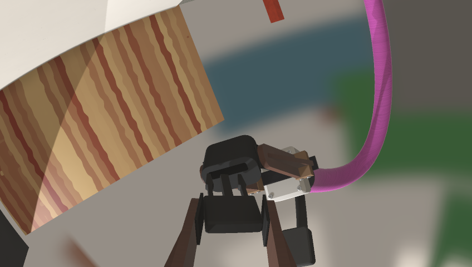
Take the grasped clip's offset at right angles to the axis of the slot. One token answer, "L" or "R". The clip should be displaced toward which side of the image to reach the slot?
R
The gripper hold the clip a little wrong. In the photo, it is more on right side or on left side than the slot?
Left side
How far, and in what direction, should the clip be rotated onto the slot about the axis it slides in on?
28 degrees counterclockwise
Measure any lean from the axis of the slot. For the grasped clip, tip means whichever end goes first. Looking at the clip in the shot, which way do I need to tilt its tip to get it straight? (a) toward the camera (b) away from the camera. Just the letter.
a
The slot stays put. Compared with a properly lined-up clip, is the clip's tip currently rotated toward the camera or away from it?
The tip is rotated 9° away from the camera.
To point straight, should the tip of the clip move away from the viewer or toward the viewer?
toward
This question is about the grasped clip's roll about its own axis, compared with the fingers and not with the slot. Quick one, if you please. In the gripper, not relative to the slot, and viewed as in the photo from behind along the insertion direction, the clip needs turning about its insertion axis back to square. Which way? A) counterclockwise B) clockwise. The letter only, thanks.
A
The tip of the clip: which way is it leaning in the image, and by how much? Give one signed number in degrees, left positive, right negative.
9°
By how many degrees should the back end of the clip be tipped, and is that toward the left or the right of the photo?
9°, toward the left.
